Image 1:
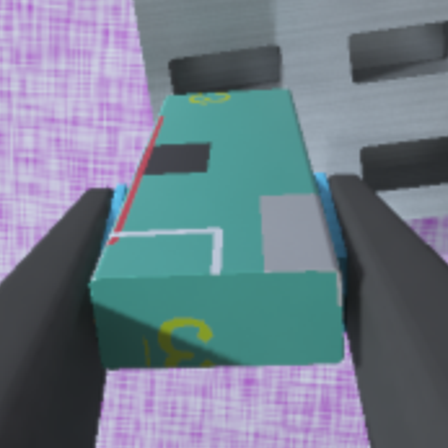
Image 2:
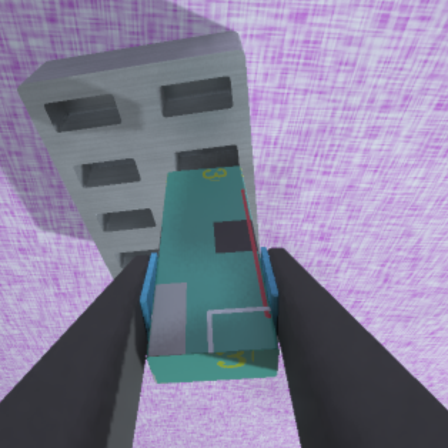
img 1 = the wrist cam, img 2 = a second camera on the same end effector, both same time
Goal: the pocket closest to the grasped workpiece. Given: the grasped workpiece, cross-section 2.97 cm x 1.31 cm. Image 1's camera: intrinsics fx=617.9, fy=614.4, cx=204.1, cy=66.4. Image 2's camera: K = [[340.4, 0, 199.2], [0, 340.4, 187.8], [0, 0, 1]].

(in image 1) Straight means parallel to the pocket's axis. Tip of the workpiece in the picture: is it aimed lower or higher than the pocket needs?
higher
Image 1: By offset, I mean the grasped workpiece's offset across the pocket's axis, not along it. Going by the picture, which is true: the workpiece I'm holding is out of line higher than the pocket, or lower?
lower
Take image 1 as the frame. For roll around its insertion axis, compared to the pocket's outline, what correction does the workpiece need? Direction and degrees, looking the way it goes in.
Counterclockwise 4°
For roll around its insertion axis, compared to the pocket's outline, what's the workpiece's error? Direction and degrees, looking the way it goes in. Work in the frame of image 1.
Clockwise 4°
